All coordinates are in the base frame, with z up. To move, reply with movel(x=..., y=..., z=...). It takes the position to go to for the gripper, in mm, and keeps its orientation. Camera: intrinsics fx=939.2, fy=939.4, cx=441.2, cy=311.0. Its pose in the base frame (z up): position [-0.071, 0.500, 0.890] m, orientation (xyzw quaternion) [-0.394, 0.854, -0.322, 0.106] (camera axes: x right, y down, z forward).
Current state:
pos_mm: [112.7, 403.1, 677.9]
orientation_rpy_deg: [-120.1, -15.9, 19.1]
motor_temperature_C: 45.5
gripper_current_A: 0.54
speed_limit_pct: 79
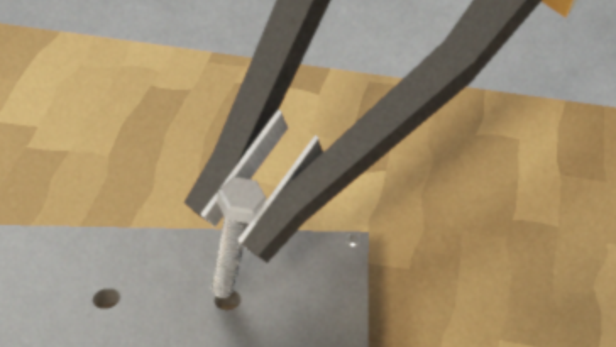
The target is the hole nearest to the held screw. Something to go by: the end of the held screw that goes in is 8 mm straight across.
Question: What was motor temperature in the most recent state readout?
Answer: 45.5 C
